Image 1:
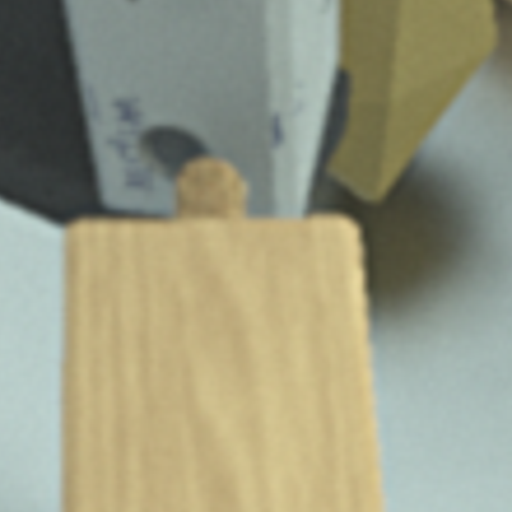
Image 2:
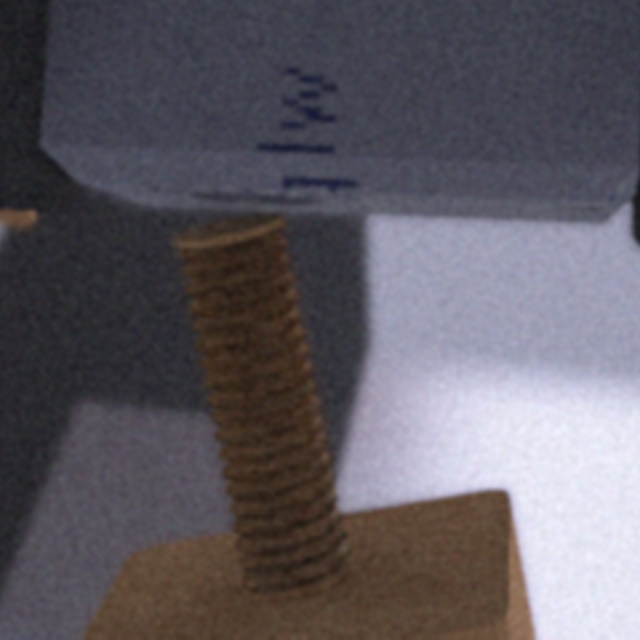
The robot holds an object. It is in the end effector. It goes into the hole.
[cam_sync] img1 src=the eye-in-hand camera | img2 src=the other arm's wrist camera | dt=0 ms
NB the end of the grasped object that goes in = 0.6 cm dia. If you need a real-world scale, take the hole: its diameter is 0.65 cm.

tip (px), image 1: (209,187)
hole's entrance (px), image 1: (174,154)
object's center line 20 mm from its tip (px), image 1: (216,349)
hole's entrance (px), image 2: (257,199)
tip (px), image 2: (228,225)
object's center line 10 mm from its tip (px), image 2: (266,415)
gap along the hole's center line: 1.2 mm
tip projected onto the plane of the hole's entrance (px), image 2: (229,202)
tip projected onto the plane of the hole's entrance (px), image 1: (211,176)
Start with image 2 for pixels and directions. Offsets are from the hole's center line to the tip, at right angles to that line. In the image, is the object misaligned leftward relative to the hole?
Yes
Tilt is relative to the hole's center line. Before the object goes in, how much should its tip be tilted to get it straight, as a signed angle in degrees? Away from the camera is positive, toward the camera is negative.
+12°
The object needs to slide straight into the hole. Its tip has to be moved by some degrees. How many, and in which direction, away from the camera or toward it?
12 degrees, away from the camera.
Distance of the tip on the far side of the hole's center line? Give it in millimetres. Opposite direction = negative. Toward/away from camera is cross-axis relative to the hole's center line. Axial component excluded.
3.4
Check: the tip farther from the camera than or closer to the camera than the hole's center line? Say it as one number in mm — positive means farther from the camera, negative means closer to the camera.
3.4
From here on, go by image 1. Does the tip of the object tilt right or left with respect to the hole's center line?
left
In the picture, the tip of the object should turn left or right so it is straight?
right
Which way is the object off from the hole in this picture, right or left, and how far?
Right, 3.5 mm
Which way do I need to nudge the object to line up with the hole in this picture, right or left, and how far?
Left, 3.5 mm
